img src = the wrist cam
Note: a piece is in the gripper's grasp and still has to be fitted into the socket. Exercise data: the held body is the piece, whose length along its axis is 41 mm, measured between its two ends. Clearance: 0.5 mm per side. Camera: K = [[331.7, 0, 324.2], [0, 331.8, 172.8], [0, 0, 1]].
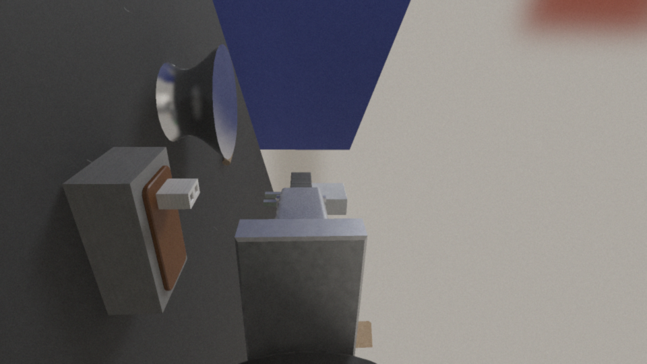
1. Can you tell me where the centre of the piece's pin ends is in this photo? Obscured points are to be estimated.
(264, 198)

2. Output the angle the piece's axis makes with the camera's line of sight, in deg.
84°

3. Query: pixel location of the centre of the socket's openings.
(194, 193)

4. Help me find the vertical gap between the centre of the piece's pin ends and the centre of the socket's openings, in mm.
34.4 mm

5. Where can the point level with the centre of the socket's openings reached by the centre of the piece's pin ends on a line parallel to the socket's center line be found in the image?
(194, 199)

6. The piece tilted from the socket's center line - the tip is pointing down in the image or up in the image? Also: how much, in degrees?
0°

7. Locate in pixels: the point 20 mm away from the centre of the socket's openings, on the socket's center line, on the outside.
(235, 193)

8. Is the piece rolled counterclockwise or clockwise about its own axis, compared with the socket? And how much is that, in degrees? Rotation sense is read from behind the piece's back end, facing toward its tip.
0°

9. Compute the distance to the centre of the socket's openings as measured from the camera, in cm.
17.7 cm

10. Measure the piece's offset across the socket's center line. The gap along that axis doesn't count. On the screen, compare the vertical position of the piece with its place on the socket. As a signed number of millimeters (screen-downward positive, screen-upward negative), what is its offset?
+3.1 mm

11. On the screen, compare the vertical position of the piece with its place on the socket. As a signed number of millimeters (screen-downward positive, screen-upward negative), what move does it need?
-3.1 mm

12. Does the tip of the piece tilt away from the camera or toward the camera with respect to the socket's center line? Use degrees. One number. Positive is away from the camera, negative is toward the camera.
0

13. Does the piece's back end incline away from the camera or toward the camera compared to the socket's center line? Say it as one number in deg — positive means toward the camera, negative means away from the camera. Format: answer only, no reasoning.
0
